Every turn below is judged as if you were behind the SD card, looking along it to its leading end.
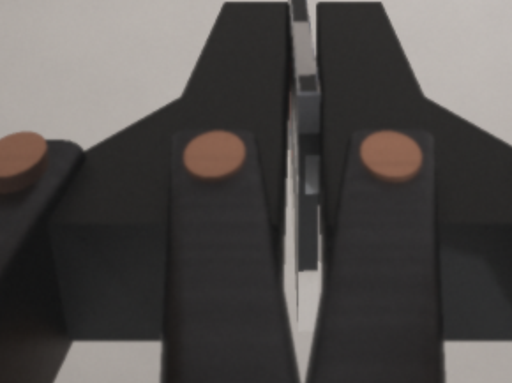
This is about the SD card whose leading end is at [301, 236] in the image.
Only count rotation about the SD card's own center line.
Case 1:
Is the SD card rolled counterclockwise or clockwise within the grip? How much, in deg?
3.7° counterclockwise
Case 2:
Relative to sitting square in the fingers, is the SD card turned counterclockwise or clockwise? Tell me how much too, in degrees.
3.7° counterclockwise
